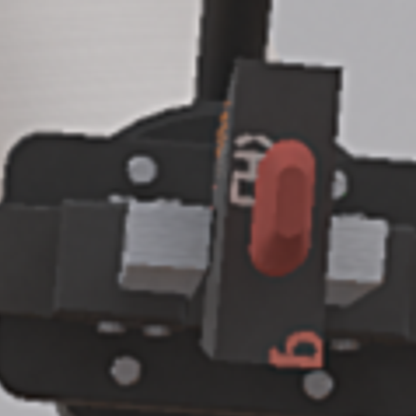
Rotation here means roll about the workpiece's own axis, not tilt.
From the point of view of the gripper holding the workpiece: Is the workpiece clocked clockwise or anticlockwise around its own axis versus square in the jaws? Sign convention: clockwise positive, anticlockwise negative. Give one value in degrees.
0
